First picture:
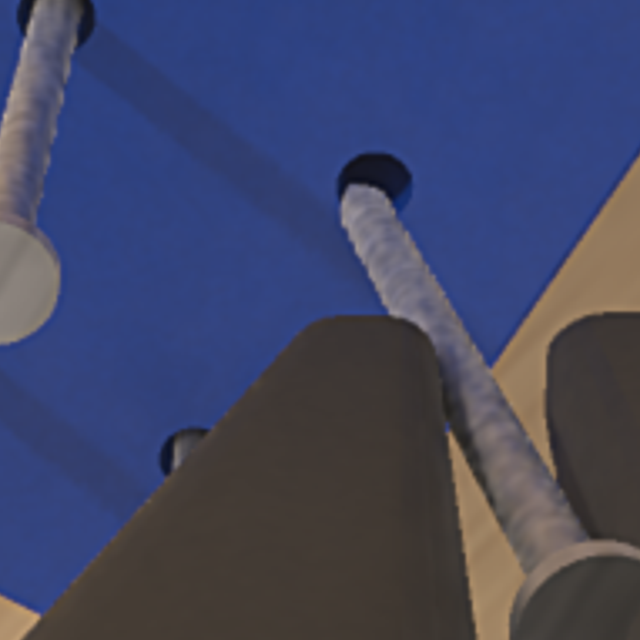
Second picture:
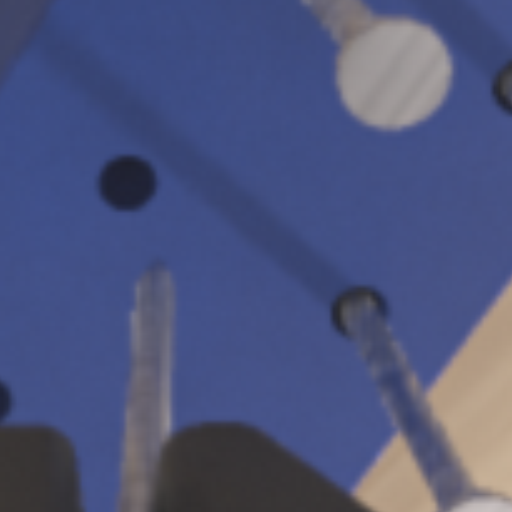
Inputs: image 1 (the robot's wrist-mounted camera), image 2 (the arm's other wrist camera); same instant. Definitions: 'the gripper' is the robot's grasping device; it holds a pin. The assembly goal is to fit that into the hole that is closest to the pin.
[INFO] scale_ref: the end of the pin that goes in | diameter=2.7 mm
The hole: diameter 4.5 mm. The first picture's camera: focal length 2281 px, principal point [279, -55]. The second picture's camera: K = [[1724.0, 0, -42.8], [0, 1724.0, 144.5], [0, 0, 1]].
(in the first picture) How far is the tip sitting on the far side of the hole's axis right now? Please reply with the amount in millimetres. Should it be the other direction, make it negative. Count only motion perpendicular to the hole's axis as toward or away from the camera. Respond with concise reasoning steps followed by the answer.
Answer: The first picture: tip at [351, 187], hole at [374, 186]
The second picture: tip at [157, 259], hole at [127, 183]
Let g be the gap along the axis, d the offset away from the first picture's camera, and s the offset to the right in the first picture
s ≈ -1.3 mm
In the first picture it looks -0.1 mm out along the axis: 0.43 g + 0.9 d + 0.01 s = -0.1
In the second picture it looks 5.8 mm out along the axis: 0.36 g - 0.92 d - 0.18 s = 5.8
Solving: g = 6.9 mm, d = -3.4 mm
Answer: -3.4

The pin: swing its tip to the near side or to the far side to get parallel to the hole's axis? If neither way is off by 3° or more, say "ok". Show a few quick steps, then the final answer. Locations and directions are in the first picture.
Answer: Tip at [351, 187]
30 mm back along its center line: [475, 409]
If it were straight, that would be at [375, 491]
The difference has a component of 67.5 px to the near side
At about 20.79 px/mm, that's 67.5 / 20.79 = 3.2 mm
Its tail end leans asin(3.2 / 30) = 6° that way, so its tip points to the far side
Answer: Near side

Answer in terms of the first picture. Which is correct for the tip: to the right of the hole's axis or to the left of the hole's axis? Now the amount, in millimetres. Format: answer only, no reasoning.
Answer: 1.3 mm left

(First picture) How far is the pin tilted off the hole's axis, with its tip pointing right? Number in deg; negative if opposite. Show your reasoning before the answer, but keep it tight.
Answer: Tip at [351, 187]
30 mm back along its center line: [475, 409]
If it were straight, that would be at [375, 491]
The difference has a component of 106.4 px right
At about 23.86 px/mm, that's 106.4 / 23.86 = 4.5 mm
Its tail end leans asin(4.5 / 30) = 9° that way, so its tip points left
Answer: -9
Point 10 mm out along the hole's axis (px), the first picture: [382, 266]
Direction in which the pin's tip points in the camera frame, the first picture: [-0.14, -0.21, 0.97]
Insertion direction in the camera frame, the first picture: [0.00, -0.33, 0.95]
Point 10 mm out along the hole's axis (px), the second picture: [141, 234]
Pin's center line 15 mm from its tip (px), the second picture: [150, 376]
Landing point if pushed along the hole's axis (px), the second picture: [147, 223]
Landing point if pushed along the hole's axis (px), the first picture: [347, 136]

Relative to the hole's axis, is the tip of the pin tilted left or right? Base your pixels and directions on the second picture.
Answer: Right

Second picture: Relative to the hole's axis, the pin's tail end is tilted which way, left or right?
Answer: Left

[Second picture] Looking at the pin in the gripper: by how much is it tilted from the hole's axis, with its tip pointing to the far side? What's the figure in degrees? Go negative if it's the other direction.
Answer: -4
